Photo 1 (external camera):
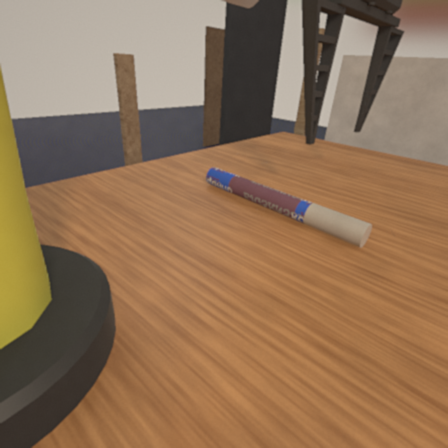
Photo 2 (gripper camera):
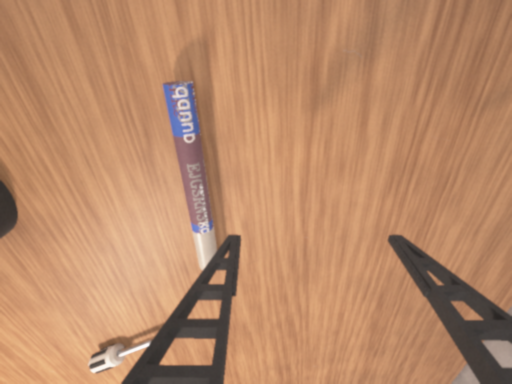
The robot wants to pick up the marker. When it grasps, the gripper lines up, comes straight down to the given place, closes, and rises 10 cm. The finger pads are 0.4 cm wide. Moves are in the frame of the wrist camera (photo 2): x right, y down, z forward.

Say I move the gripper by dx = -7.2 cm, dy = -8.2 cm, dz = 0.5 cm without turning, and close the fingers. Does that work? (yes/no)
yes

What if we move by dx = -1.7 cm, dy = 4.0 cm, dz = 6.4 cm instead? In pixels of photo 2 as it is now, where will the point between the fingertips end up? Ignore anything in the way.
[275, 271]

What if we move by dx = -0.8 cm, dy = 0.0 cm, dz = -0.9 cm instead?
[303, 240]
